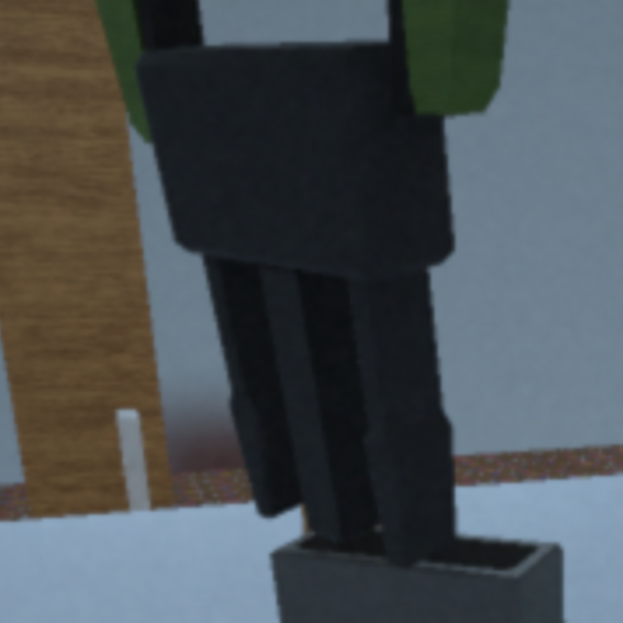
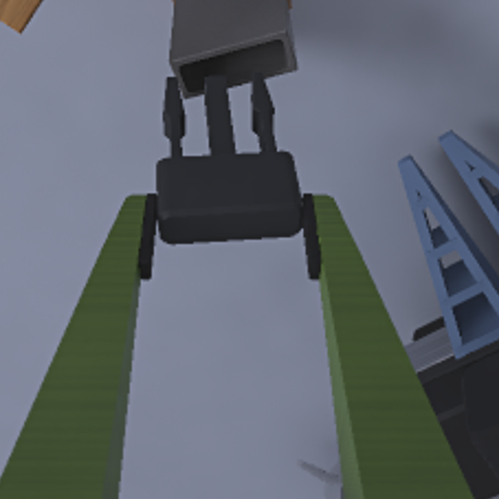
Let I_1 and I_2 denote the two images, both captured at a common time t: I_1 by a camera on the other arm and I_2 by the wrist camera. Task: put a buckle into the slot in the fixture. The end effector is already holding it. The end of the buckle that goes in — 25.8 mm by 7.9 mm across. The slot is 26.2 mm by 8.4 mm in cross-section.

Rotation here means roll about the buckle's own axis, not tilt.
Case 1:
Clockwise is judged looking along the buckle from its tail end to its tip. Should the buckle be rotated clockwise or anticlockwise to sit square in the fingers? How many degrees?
0°

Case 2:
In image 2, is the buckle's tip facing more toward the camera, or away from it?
Away
